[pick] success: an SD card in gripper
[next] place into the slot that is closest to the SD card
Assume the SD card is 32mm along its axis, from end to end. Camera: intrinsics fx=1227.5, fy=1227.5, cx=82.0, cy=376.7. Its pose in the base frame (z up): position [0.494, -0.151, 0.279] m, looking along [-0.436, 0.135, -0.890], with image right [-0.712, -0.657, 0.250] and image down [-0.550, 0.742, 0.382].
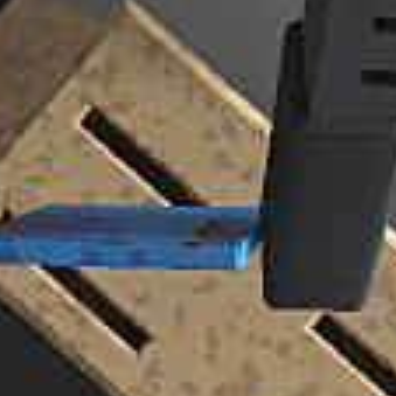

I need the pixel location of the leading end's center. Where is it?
(158, 215)

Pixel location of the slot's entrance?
(158, 179)

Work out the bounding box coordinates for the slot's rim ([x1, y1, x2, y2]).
[78, 106, 239, 252]

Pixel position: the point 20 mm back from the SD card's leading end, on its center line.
(122, 237)

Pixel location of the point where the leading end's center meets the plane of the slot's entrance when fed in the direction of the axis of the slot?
(164, 221)

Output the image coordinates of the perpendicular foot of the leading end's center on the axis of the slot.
(151, 166)

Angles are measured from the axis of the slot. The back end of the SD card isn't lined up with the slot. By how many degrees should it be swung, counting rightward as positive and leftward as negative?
+7°

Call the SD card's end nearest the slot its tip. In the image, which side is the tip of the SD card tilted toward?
Right

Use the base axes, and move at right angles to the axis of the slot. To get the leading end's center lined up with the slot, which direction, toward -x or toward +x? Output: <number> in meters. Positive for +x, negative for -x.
0.004

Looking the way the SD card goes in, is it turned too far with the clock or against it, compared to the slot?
Against it

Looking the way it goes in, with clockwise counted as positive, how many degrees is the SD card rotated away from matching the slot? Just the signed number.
-40

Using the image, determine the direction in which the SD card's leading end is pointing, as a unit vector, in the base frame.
[-0.45, -0.19, -0.87]

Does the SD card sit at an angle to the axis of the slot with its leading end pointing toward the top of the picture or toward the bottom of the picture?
up

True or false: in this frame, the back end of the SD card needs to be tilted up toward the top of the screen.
True

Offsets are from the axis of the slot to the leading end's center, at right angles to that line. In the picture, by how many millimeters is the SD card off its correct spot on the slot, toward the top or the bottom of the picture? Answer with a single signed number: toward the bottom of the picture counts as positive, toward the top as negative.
+5 mm

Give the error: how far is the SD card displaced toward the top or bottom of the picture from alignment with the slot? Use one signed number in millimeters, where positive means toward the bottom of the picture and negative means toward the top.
+5 mm

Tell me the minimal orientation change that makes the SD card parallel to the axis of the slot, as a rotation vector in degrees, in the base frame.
[10, 0, -5]

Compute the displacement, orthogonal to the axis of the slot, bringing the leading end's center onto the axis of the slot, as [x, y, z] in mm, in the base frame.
[3.6, -3.4, -1.8]

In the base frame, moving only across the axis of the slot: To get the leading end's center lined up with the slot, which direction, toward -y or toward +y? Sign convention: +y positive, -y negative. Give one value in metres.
-0.003
